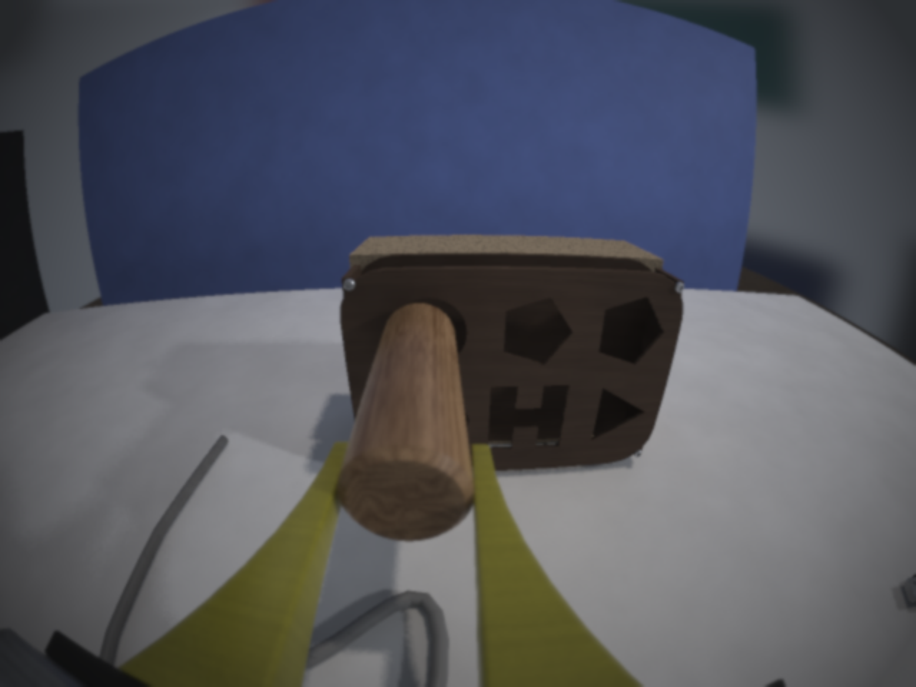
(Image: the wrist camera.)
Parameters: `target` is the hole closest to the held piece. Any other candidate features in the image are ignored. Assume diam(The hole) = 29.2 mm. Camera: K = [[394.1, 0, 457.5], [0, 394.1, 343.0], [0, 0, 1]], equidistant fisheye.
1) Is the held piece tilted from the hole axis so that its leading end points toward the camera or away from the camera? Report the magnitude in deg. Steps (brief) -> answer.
If it were straight, the held piece would be seen about 24° from end-on
It's seen about 22° from end-on
Its tail end leans 24 - 22 = 2° toward the camera, so its leading end points away from the camera
So: Away, 2 deg
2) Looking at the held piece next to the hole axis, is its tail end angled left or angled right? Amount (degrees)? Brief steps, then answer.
Leading end at (419, 335)
50 mm back along its center line: (412, 403)
If it were straight, that would be at (407, 409)
The difference has a component of 4.3 px right
At about 3.67 px/mm, that's 4.3 / 3.67 = 1.2 mm
Its tail end leans asin(1.2 / 50) = 1° that way, so its leading end points left
So: Right, 1 deg
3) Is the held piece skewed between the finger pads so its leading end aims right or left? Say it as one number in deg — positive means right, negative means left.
-3
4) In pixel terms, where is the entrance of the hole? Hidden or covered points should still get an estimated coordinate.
(429, 333)
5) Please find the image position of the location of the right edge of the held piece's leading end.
(448, 339)
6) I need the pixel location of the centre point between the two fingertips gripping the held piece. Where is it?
(411, 451)
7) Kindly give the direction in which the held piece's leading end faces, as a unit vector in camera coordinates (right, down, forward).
[-0.05, -0.39, 0.92]
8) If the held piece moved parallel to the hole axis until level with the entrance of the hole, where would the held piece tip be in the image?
(419, 333)
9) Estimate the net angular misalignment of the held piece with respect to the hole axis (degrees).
3 deg
